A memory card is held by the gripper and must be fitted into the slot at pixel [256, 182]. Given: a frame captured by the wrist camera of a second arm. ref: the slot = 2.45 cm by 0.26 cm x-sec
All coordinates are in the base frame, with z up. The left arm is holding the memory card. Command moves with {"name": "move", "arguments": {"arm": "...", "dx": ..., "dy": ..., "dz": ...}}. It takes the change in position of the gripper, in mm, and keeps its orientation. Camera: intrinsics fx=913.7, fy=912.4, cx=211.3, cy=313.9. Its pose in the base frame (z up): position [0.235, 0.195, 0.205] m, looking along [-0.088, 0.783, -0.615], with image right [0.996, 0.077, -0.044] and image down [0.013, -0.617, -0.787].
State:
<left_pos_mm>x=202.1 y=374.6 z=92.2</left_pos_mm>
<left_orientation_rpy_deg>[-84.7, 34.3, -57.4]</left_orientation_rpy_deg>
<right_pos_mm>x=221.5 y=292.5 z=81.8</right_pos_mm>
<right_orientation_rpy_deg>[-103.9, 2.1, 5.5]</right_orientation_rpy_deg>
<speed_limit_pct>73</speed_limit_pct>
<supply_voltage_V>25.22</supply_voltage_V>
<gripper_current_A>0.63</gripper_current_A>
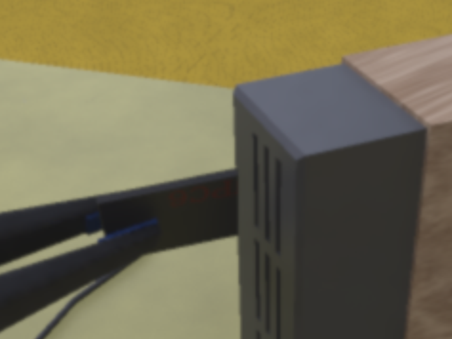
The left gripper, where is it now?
x=202.1 y=374.6 z=92.2
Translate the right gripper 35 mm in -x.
{"name": "move", "arguments": {"arm": "right", "dx": -35.0, "dy": 0.0, "dz": 0.0}}
